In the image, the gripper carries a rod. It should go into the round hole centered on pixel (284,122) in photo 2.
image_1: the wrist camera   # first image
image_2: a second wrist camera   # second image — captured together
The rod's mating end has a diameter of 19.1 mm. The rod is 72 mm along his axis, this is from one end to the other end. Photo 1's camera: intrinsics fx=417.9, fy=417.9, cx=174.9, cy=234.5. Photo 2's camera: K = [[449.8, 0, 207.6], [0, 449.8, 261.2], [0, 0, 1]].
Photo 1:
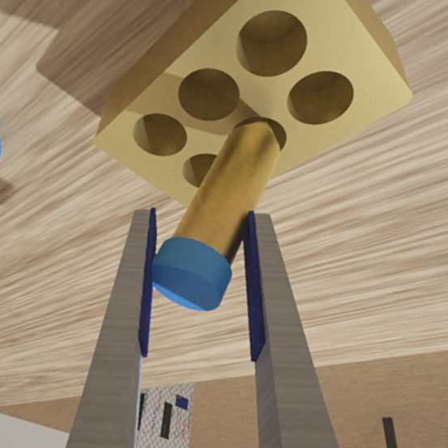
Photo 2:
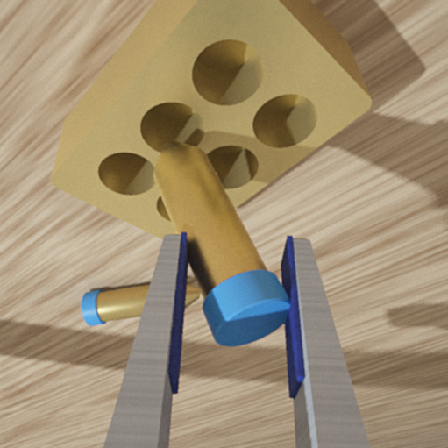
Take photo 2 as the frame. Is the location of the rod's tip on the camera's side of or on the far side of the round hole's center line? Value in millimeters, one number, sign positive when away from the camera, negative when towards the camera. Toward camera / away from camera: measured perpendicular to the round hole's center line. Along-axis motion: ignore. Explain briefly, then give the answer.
Photo 2: tip at (171, 147), round hole at (284, 122)
Photo 1: tip at (262, 128), round hole at (159, 135)
Let g be the gap along the axis, d the offset away from photo 2's camera, and s the offset to the right in photo 2
s ≈ -38.9 mm
In photo 2 it looks -2.0 mm out along the axis: 0.63 g + 0.76 d + 0.15 s = -2.0
In photo 1 it looks -10.7 mm out along the axis: 0.67 g - 0.71 d + 0.22 s = -10.7
Solving: g = 1.1 mm, d = 4.1 mm
=> +4.1
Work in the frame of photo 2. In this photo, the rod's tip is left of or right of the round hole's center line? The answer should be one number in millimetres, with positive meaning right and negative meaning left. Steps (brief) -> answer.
Tip at (171, 147), round hole at (284, 122)
Gap along the axis ≈ 1.1 mm
Pushed straight in, it lands at (171, 145)
Its miss has a component of 115.3 px left
Scale that way ≈ 2.97 px/mm
Offset = 115.3 / 2.97 = 38.8 mm
=> -38.8
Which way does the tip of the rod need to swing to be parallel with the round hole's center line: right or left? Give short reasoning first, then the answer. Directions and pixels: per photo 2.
Tip at (171, 147)
50 mm back along its center line: (223, 258)
If it were straight, that would be at (169, 267)
The difference has a component of 53.5 px right
At about 3.55 px/mm, that's 53.5 / 3.55 = 15.1 mm
Its back end leans asin(15.1 / 50) = 18° that way, so its tip points left
=> right
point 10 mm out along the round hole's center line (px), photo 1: (156, 153)
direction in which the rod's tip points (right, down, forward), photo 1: [0.41, -0.74, 0.53]
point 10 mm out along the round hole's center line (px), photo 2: (289, 142)
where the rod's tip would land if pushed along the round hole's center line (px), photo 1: (262, 126)
